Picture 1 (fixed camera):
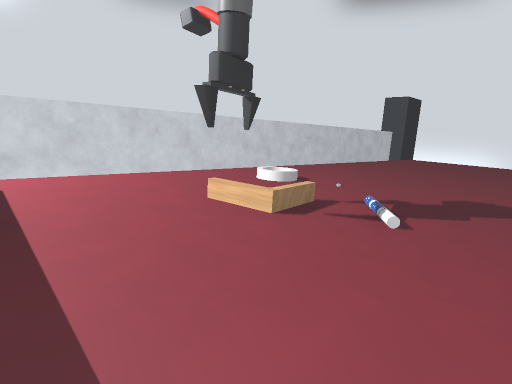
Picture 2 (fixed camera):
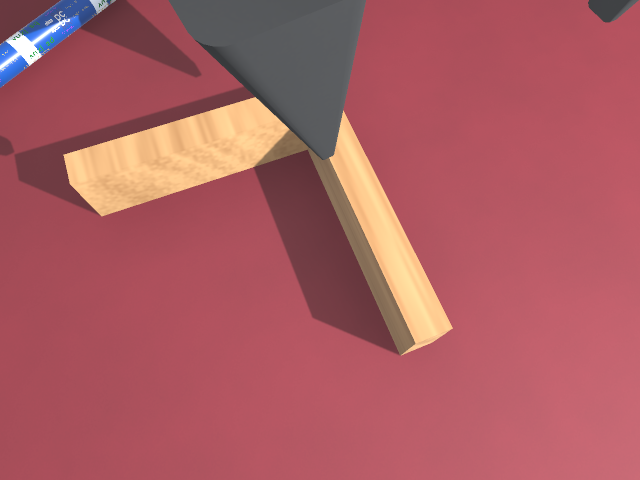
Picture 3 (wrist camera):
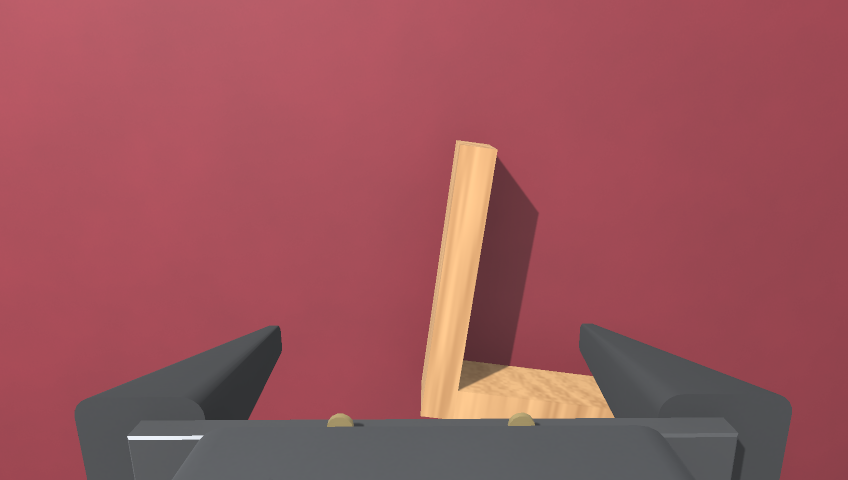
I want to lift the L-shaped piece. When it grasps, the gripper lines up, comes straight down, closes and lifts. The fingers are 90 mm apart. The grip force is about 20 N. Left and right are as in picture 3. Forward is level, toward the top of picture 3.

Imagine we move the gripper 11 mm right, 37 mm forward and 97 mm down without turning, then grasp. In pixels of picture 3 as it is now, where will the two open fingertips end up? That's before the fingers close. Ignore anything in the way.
(355, 175) and (548, 173)

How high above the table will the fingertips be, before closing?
19 mm

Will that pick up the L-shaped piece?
Yes
